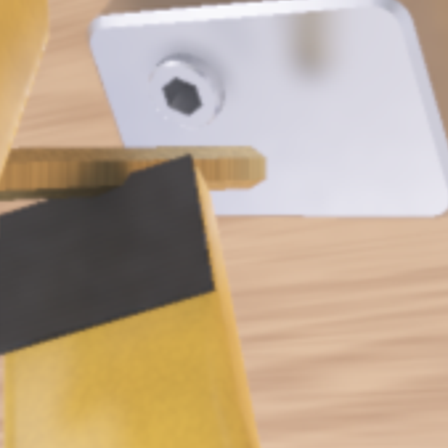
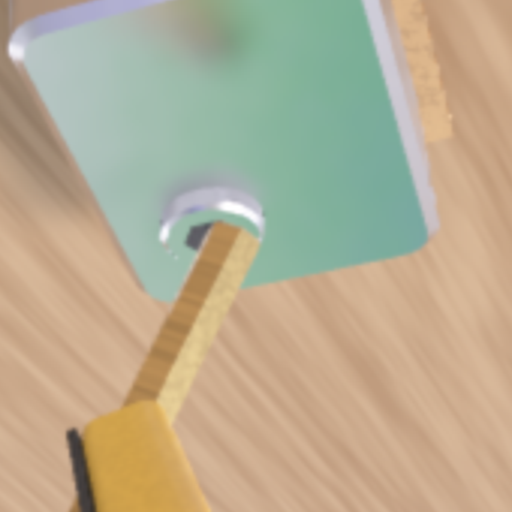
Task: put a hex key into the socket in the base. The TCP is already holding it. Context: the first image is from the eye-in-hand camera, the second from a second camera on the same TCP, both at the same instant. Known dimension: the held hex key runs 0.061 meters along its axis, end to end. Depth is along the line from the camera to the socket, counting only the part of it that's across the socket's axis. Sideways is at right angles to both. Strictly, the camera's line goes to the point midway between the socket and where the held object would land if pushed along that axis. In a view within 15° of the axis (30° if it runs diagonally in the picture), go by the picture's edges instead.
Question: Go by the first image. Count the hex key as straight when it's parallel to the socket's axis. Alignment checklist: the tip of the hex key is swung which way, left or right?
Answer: right
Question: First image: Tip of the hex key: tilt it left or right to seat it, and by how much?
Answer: Left by 27°
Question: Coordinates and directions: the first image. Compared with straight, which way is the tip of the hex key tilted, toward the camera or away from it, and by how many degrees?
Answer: Away from the camera, 19°
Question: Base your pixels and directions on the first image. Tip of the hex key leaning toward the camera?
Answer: No
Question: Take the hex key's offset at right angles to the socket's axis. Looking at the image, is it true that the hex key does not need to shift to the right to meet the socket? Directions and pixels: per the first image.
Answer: Yes
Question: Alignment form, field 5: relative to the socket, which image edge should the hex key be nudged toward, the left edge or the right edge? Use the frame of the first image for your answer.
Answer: Left edge
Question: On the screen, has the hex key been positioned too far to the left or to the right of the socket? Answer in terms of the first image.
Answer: It has been positioned too far to the right.
